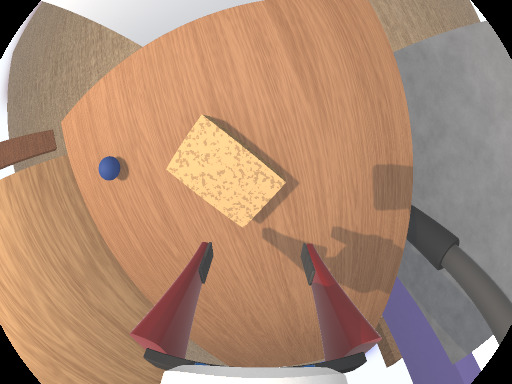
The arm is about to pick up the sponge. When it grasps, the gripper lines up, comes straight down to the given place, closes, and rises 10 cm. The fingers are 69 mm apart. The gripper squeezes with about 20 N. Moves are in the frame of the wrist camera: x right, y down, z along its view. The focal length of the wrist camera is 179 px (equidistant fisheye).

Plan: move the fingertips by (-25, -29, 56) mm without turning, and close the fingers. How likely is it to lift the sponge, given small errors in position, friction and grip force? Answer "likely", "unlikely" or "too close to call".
unlikely

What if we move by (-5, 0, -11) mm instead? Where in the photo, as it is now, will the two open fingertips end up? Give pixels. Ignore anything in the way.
(202, 252) and (298, 254)

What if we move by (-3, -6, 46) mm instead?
(219, 229) and (287, 230)

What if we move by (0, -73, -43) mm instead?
(193, 137) and (322, 139)

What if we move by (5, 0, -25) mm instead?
(211, 260) and (317, 260)

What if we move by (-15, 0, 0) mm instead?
(195, 247) and (283, 250)

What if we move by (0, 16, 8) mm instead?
(216, 263) and (298, 264)
